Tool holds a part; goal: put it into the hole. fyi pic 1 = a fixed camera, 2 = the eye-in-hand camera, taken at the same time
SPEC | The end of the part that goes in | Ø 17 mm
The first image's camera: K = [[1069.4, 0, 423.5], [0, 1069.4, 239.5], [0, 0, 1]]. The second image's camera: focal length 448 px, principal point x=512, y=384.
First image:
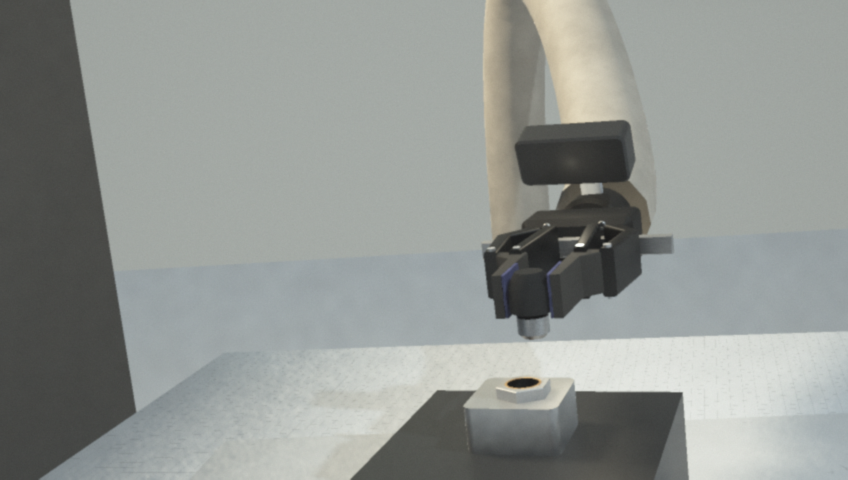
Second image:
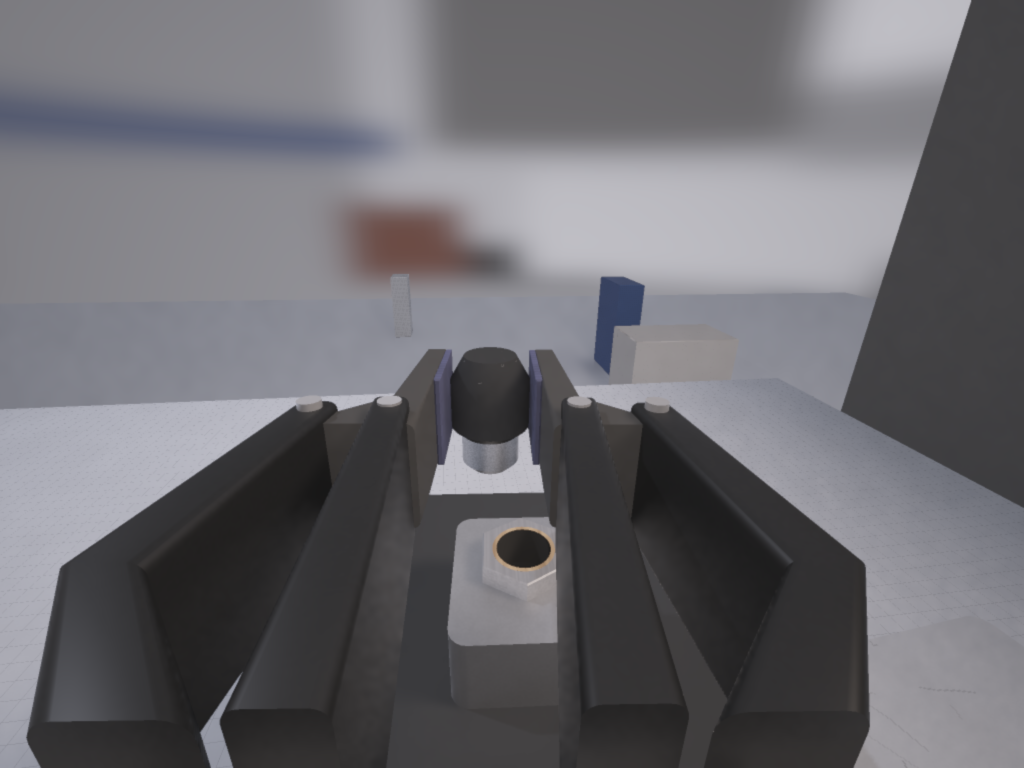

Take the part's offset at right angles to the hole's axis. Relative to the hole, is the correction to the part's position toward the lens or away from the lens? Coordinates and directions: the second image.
Toward the lens
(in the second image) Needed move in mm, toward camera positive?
5.7 mm
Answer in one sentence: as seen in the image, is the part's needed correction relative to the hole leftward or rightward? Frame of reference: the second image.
Its needed correction is rightward.
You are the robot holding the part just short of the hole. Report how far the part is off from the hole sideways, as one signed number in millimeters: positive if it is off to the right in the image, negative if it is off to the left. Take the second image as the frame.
-10.7 mm
